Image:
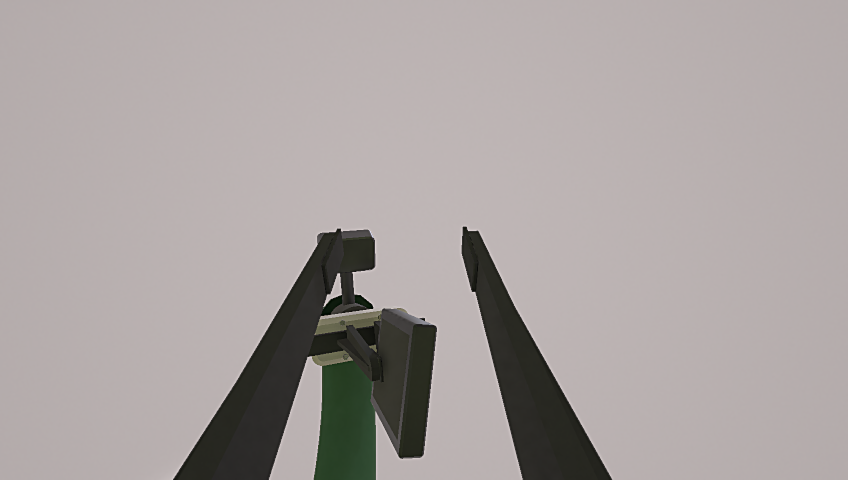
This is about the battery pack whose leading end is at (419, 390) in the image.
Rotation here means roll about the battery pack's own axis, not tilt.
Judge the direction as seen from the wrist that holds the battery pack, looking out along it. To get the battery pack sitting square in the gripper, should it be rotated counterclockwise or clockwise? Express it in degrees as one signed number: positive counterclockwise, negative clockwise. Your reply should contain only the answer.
-12.8

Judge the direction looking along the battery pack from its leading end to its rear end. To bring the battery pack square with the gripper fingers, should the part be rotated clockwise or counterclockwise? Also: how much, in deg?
counterclockwise, 12.8°

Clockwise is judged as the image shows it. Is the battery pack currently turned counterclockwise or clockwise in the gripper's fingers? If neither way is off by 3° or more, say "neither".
clockwise

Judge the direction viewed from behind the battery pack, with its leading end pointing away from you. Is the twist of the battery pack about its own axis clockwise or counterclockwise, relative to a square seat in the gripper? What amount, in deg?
counterclockwise, 12.8°
